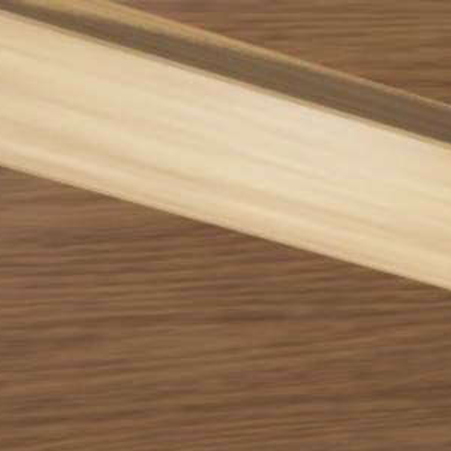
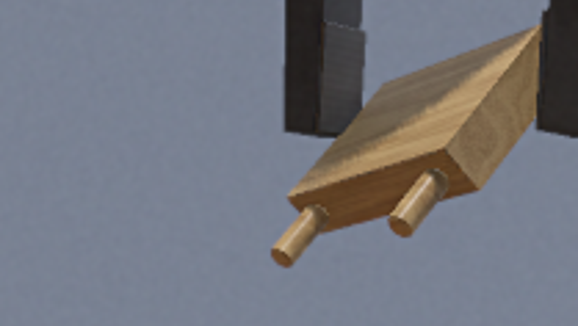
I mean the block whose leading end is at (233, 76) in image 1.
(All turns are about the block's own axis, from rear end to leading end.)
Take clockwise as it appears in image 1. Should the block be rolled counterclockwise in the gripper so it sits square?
yes
